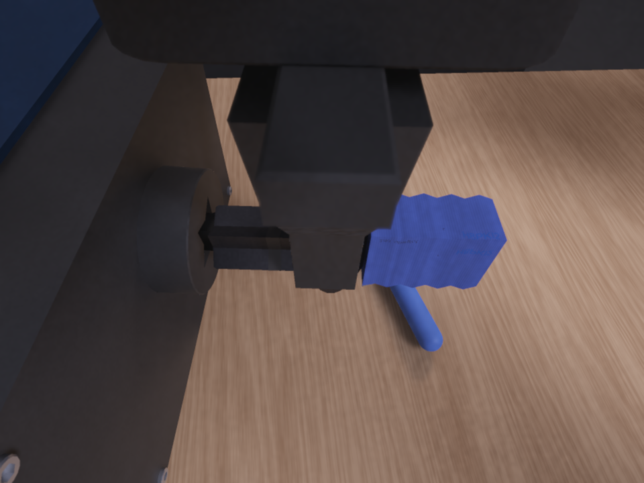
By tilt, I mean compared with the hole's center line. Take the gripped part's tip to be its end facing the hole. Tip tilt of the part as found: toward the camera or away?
As found, the tip is tilted 2° away from the camera.
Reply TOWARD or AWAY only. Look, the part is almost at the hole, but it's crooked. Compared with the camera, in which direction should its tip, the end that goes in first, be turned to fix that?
TOWARD
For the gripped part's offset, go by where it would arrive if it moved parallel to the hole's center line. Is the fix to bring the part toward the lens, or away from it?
Away from the lens, 11.8 mm.
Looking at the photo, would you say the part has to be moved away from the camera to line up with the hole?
Yes
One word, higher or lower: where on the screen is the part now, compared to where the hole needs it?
lower
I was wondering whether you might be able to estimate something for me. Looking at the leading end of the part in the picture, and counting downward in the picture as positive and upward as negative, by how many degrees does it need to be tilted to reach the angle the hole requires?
-2°
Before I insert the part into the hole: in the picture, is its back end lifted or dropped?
Lifted
